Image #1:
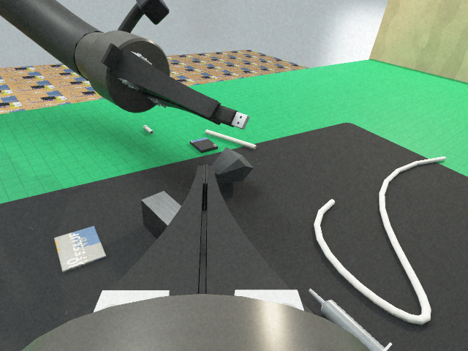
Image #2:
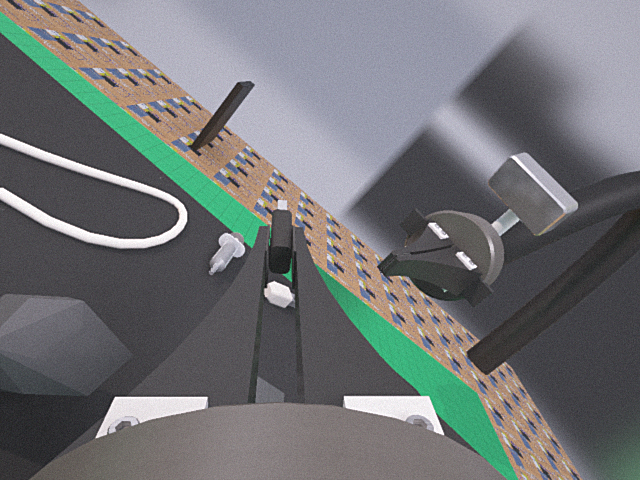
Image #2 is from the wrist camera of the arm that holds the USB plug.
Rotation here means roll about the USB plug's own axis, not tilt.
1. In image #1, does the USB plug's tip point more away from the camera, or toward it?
Toward
